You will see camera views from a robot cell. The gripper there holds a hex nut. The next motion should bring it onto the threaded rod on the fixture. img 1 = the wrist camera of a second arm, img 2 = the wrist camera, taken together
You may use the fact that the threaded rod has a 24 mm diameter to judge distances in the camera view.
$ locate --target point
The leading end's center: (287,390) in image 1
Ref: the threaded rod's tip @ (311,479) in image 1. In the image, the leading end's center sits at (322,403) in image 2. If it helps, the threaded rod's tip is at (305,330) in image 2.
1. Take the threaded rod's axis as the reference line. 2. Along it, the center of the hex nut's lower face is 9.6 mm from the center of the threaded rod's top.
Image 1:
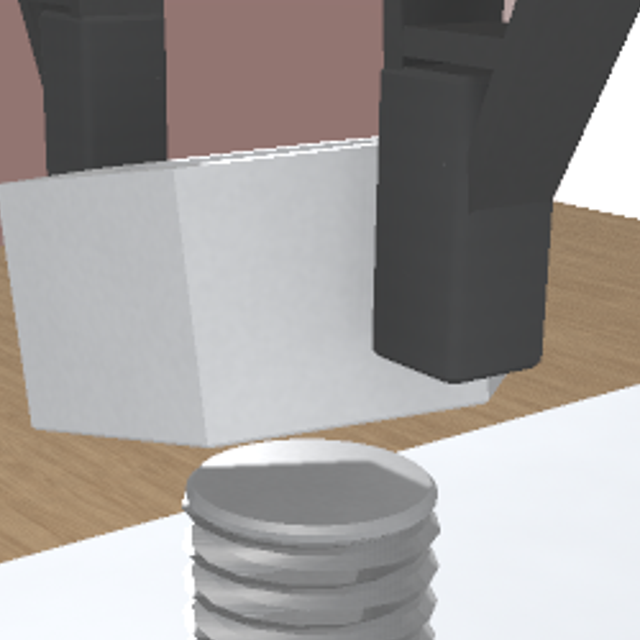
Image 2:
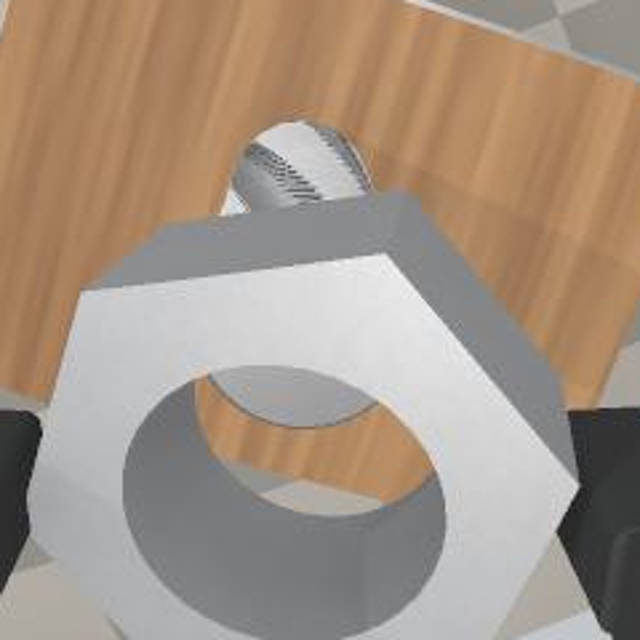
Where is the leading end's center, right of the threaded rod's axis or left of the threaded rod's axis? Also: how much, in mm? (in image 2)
Right, 1.3 mm

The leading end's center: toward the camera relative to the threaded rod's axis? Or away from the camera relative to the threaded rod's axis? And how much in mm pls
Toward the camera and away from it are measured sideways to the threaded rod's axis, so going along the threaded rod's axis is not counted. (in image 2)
Away, 4.0 mm

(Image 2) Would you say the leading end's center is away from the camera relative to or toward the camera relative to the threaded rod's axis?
Away

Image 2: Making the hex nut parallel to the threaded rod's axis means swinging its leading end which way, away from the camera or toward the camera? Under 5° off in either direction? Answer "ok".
ok
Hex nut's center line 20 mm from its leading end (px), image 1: (260,158)
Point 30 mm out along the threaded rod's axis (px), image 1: (317,148)
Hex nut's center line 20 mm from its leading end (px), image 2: (280,513)
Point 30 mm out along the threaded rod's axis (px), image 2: (309,468)
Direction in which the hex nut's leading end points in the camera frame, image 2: [0.18, -0.19, 0.97]
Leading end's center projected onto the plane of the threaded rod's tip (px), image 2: (319,365)
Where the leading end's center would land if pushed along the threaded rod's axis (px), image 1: (286,493)

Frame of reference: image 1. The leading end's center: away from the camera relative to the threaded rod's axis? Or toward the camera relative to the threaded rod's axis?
Toward

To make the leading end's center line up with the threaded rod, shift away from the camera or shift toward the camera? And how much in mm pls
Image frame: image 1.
Away, 3.5 mm
